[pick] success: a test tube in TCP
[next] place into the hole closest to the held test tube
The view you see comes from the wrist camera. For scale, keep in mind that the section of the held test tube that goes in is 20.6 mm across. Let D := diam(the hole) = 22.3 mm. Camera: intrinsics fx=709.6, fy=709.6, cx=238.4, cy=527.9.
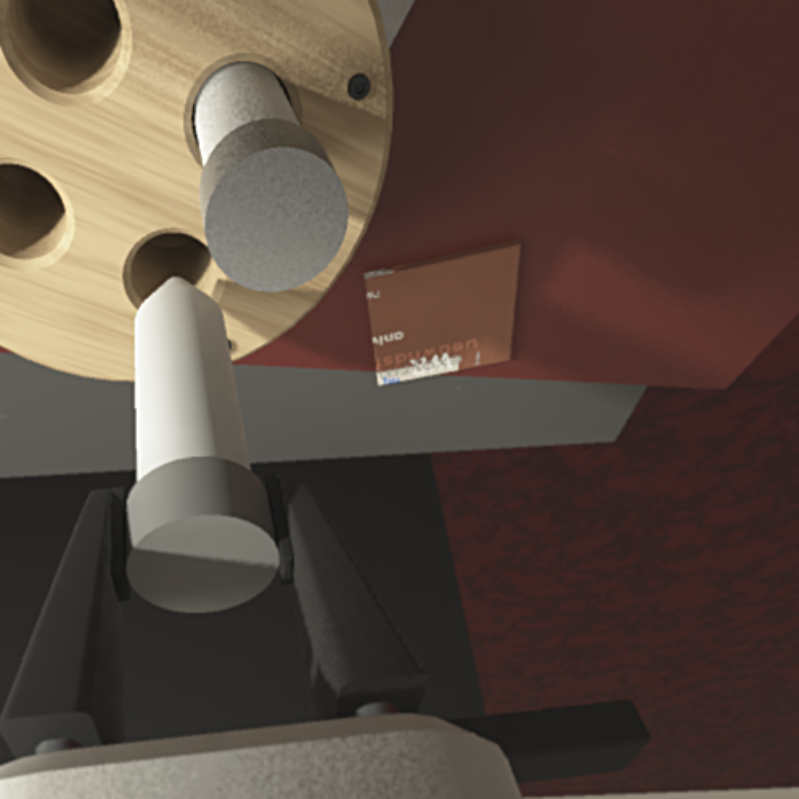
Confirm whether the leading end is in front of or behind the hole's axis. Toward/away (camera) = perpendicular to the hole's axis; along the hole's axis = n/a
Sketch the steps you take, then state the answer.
Leading end at (176, 286), hole at (174, 278)
Gap along the axis ≈ 5.4 mm
Pushed straight in, it lands at (175, 275)
Its miss has a component of 2.9 px toward the viewer
Scale that way ≈ 3.73 px/mm
Offset = 2.9 / 3.73 = 0.8 mm
=> In front
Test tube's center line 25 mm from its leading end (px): (181, 343)
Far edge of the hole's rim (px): (178, 318)
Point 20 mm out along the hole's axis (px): (179, 321)
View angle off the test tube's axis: 29°
